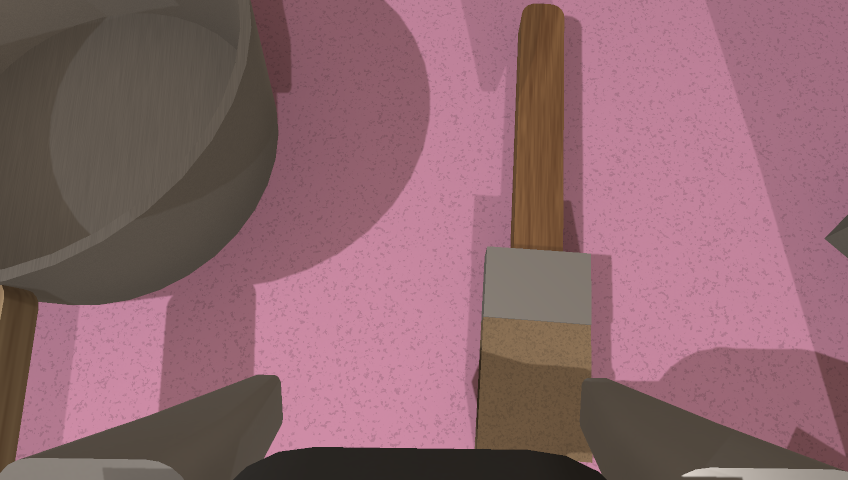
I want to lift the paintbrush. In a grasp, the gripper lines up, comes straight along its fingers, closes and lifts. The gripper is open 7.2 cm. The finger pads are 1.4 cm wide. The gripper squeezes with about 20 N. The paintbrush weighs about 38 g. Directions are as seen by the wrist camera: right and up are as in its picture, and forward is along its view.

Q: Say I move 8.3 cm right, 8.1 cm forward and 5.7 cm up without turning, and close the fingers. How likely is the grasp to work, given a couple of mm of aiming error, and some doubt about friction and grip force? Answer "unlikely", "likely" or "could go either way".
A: unlikely

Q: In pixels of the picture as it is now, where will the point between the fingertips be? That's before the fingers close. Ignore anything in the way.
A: (643, 192)
